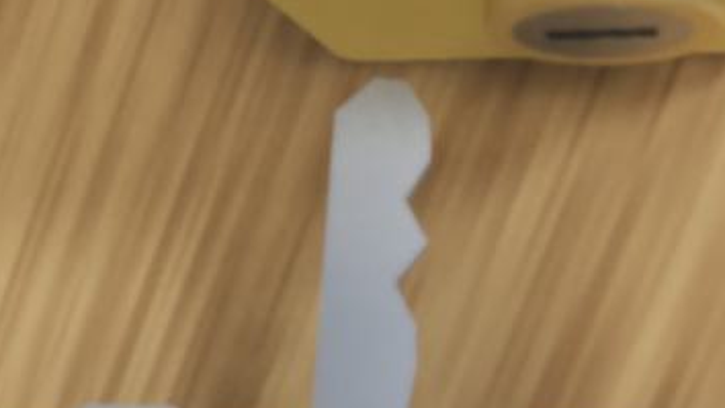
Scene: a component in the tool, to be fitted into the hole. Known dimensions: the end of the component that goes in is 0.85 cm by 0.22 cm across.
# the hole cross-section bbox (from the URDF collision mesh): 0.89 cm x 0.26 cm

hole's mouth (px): [601, 33]
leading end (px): [391, 85]
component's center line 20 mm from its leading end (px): [373, 325]
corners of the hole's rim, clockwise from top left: [544, 30], [657, 26], [659, 36], [548, 39]
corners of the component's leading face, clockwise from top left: [374, 78], [406, 80], [406, 91], [376, 89]
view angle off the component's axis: 69°
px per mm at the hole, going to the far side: 3.9
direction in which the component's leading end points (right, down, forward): [0.07, -0.99, 0.10]
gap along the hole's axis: 4.1 mm
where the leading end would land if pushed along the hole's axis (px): [392, 35]

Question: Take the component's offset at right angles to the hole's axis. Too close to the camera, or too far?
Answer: Too far.

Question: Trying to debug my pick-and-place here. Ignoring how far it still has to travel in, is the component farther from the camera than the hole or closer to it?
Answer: Farther

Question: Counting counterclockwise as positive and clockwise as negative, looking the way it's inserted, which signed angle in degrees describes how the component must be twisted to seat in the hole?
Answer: 14°

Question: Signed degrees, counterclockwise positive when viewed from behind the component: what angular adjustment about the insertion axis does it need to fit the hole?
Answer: +14

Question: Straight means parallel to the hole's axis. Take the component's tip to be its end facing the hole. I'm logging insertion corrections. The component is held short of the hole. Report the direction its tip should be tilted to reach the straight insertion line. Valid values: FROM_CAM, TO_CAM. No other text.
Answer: TO_CAM

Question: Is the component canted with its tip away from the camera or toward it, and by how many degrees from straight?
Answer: Tip away from the camera, 9°

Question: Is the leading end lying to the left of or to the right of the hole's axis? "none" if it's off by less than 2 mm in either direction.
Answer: left

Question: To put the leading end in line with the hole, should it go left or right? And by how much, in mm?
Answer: right, 16.9 mm

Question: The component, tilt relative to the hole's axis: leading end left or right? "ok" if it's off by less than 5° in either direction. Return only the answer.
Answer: ok
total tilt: 9°
